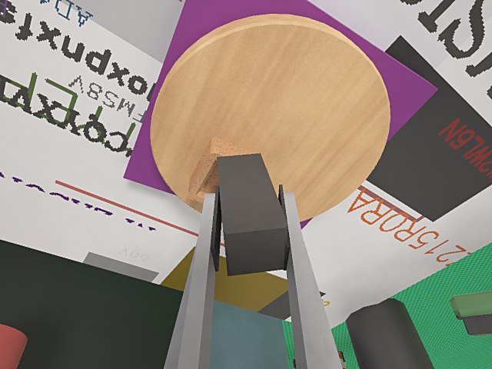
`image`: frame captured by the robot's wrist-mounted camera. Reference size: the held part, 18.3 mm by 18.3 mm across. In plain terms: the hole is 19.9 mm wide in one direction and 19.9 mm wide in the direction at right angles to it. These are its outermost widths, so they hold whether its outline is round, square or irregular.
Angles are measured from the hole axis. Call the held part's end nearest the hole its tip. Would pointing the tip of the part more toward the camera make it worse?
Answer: No
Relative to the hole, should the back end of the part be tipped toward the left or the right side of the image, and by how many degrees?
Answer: Toward the left side, 4 degrees
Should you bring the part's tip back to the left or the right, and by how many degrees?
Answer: The right, 4°
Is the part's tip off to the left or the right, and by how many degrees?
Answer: The left, 4°
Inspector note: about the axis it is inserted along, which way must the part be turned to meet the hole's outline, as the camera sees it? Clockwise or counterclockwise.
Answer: clockwise
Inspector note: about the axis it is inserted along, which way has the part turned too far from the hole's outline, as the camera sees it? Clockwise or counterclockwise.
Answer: counterclockwise
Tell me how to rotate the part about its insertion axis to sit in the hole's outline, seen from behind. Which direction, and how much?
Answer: Clockwise, 30 degrees
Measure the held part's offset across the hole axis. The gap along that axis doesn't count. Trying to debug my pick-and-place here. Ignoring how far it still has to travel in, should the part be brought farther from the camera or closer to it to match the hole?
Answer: Farther
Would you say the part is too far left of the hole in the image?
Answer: No
